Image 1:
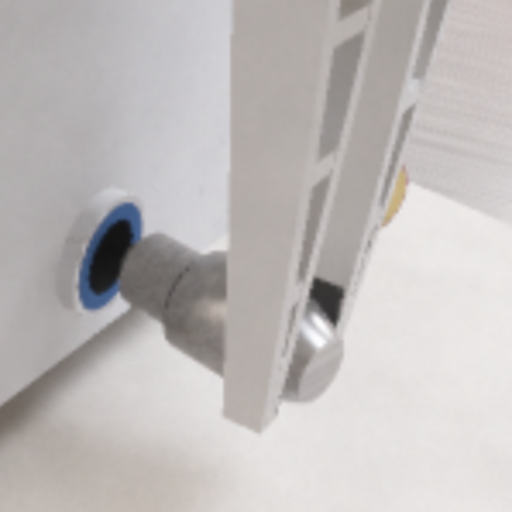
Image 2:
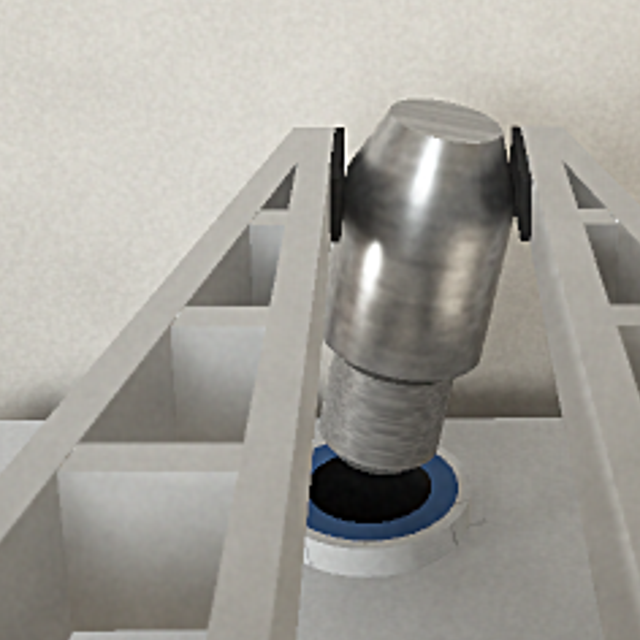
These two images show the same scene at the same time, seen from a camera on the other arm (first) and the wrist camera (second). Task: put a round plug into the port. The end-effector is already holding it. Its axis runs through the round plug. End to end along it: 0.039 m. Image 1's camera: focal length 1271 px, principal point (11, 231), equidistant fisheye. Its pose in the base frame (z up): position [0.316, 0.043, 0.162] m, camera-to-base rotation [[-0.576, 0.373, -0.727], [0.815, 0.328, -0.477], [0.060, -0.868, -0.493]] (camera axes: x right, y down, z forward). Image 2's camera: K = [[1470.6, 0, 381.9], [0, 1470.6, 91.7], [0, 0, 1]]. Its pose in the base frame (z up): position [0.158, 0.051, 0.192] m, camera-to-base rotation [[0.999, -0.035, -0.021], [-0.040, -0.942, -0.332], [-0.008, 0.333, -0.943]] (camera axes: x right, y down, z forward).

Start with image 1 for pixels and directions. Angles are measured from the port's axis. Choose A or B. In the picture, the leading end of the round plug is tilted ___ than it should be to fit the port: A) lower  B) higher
B
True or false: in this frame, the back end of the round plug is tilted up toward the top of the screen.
False
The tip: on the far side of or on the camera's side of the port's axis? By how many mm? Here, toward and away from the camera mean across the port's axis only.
Camera's side, 1.4 mm
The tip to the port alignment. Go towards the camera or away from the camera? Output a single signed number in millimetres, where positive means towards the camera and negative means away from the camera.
-1.4
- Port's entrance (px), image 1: (111, 257)
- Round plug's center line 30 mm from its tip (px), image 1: (277, 345)
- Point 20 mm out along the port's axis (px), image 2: (367, 324)
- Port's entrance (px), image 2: (369, 485)
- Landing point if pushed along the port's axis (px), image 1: (109, 251)
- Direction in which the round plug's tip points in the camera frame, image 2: [-0.18, 0.93, 0.32]
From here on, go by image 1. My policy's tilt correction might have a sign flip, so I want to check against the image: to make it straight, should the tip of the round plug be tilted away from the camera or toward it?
The tip should be tilted toward the camera.
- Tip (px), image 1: (137, 263)
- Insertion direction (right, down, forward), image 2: [0.01, 0.94, 0.33]
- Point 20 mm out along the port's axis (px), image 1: (213, 299)
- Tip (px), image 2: (375, 449)
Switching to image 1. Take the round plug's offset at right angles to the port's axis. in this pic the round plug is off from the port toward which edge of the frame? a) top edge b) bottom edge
a
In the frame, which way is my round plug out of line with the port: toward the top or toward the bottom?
top
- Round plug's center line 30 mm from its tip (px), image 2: (429, 198)
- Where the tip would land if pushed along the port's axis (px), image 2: (375, 493)
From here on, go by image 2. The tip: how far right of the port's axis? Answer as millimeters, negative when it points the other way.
0.7
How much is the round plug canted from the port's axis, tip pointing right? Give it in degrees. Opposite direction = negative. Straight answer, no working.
-11
